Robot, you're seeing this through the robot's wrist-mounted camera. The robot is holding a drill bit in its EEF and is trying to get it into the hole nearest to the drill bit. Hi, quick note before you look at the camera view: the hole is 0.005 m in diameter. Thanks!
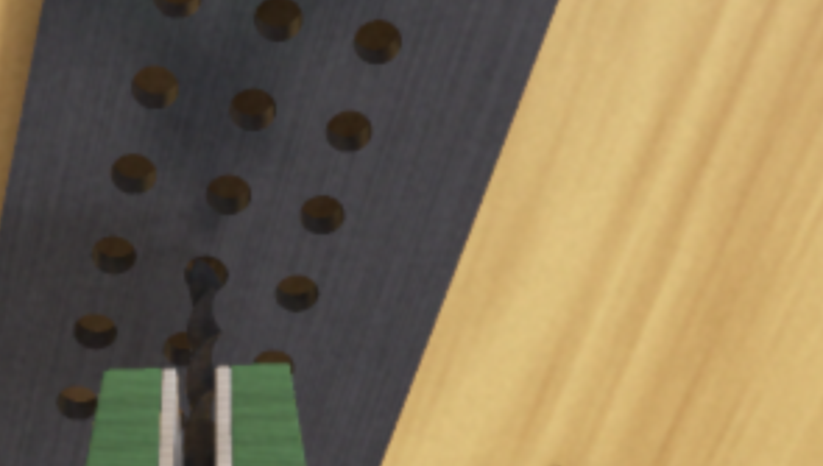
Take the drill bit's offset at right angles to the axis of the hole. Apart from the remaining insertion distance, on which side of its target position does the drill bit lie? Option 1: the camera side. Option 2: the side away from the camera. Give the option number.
1
